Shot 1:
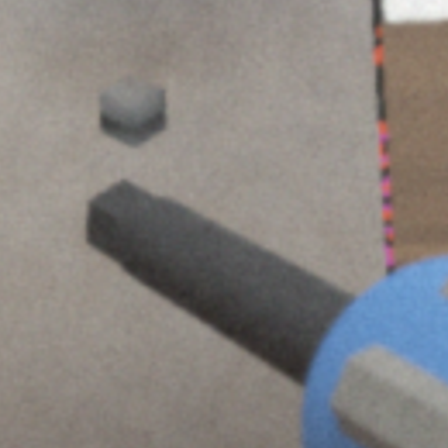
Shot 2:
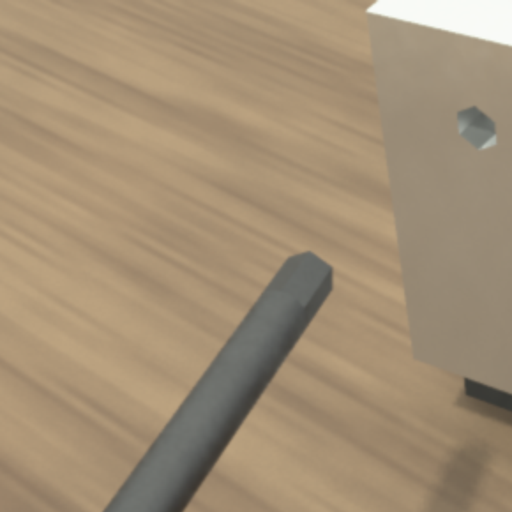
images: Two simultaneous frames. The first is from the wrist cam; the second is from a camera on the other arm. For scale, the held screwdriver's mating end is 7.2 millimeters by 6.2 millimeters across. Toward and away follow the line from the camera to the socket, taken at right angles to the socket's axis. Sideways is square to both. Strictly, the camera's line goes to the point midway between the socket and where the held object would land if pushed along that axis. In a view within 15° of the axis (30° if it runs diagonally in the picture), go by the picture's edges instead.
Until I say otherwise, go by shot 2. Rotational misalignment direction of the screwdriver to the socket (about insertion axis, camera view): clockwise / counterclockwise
clockwise
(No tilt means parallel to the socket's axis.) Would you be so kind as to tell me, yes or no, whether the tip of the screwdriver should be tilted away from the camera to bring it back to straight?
No
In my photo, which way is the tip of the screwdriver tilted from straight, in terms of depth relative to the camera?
Away from the camera
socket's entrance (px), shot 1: (133, 111)
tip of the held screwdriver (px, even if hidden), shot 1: (121, 220)
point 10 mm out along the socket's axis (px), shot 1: (136, 135)
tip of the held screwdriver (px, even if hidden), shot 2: (311, 271)
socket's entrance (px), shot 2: (476, 128)
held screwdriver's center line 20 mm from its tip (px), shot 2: (249, 360)
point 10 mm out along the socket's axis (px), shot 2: (439, 163)
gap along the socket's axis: 37.6 mm
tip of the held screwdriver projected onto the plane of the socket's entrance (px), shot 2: (464, 129)
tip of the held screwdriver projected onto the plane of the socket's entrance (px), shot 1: (111, 120)
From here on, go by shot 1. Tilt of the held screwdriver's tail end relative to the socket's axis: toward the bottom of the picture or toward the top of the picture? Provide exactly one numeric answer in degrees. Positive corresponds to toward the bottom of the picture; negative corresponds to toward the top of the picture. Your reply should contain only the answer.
-5
